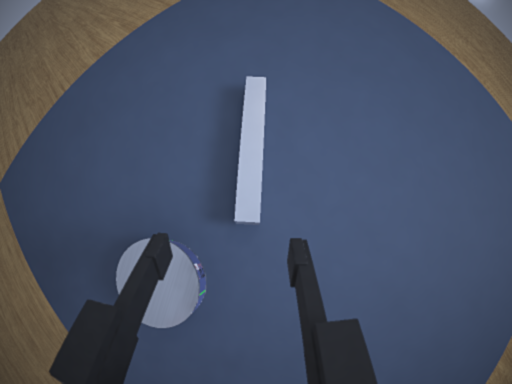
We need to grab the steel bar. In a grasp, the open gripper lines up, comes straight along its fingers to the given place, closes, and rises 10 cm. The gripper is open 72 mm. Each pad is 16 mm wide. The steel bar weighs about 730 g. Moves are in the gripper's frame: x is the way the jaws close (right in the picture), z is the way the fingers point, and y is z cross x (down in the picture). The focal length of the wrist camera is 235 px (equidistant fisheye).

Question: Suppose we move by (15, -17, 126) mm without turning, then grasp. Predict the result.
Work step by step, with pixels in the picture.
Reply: Open fingertips: (221, 155) and (290, 157)
Their height above the table: 12 mm
Way in: clear.
The fingers overlap it by 23 mm from their tips.
Width at the pads: 22 mm
Once gripped, the pads press on it head-on.
Weight: about 730 g
Center of mass: (252, 143)
The pads can hold that.
Answer: It's held firmly, and lifts cleanly.

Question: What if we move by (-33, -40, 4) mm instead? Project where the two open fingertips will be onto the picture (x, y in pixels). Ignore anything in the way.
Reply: (113, 184) and (230, 186)

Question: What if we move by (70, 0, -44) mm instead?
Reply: (292, 311) and (420, 295)
